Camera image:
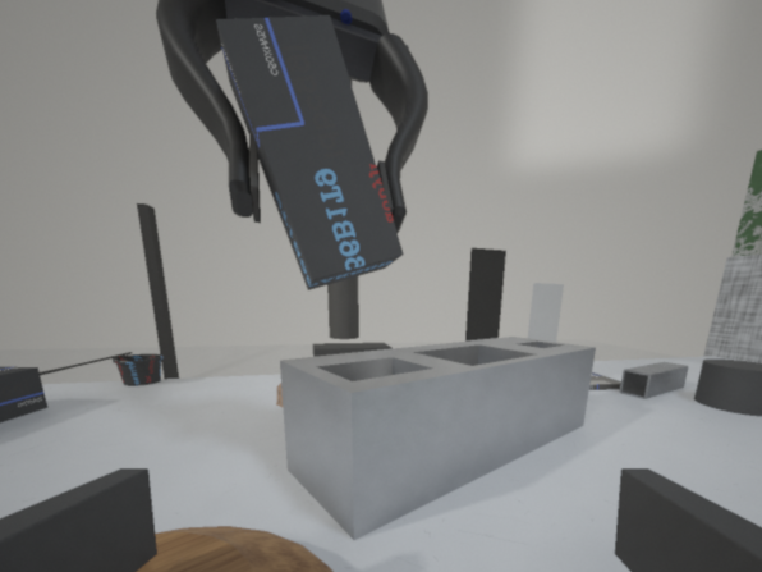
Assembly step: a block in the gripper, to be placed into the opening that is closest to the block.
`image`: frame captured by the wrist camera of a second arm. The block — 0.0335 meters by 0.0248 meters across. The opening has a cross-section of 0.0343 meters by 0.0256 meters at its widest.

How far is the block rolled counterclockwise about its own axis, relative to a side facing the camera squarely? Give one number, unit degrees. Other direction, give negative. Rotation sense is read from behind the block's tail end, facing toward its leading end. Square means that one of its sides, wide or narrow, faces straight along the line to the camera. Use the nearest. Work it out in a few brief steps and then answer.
Across its leading end, its midline runs from [310, 285] to [393, 262]
Square to the camera, that would run from [310, 287] to [395, 260]
So it's rolled about 14° counterclockwise
Answer: 14
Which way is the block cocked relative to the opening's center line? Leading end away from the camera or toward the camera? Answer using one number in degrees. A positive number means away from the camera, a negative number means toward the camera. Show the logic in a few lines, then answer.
If it were straight, the block would be seen about 93° from end-on
It's seen about 97° from end-on
Its tail end leans 97 - 93 = 4° away from the camera, so its leading end points toward the camera
Answer: -4
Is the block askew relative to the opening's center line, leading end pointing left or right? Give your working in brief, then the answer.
Leading end at [353, 273]
50 mm back along its center line: [303, 129]
If it were straight, that would be at [351, 120]
The difference has a component of 48.8 px left
At about 3.01 px/mm, that's 48.8 / 3.01 = 16.2 mm
Its tail end leans asin(16.2 / 50) = 19° that way, so its leading end points right
Answer: right
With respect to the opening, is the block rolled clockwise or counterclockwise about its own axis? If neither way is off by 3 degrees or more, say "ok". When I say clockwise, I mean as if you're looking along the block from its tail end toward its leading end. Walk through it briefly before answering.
Across its leading end, its midline runs from [310, 285] to [393, 262]
Matched to the opening, that would run from [313, 282] to [387, 265]
So it's rolled about 18° clockwise
Answer: clockwise
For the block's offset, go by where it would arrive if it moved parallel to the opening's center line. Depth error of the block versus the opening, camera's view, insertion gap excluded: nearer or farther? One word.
farther
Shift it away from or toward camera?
Toward
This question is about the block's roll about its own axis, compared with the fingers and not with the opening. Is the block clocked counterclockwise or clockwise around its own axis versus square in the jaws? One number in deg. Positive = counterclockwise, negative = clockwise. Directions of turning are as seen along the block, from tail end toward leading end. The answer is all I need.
-2
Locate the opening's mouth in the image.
[375, 367]
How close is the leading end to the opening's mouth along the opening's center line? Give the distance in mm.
33.0 mm
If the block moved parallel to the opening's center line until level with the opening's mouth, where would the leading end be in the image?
[354, 359]
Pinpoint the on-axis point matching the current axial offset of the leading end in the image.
[375, 272]
